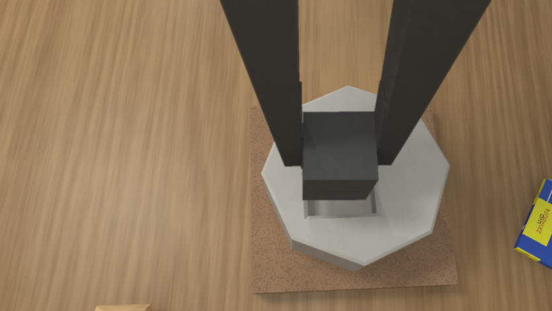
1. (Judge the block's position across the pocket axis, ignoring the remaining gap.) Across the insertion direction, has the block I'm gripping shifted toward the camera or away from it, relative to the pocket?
It has shifted away from the camera.
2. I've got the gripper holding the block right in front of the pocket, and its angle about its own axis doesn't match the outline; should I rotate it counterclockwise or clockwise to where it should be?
Rotate it 2° counterclockwise.
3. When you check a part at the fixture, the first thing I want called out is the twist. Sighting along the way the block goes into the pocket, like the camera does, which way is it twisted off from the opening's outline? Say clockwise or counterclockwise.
clockwise
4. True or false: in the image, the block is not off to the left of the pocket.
False
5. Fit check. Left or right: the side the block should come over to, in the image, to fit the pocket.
Right
